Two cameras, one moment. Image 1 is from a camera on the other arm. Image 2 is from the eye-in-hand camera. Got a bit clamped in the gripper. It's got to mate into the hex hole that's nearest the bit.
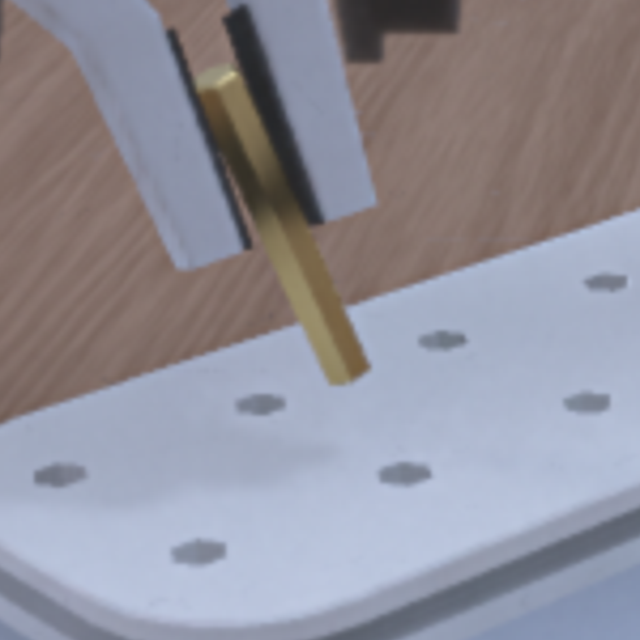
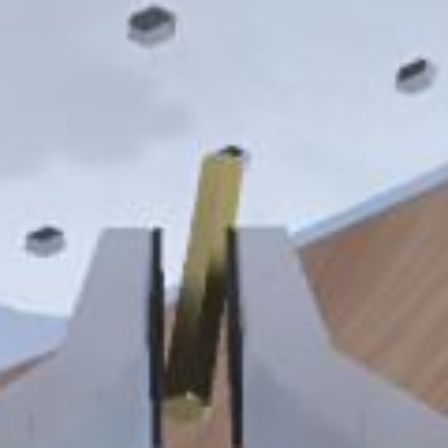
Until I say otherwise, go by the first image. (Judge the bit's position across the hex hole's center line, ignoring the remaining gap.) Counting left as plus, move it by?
-4 mm

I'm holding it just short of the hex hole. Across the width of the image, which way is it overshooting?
To the left.

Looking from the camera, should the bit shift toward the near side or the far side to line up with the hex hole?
Near side

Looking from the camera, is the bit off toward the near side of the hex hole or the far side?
Far side

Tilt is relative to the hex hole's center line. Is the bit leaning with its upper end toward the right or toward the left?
Its upper end is leaning toward the left.

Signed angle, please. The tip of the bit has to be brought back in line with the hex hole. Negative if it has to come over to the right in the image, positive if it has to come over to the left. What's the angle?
19°

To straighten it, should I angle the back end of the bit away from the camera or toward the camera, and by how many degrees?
Away from the camera, 4 degrees
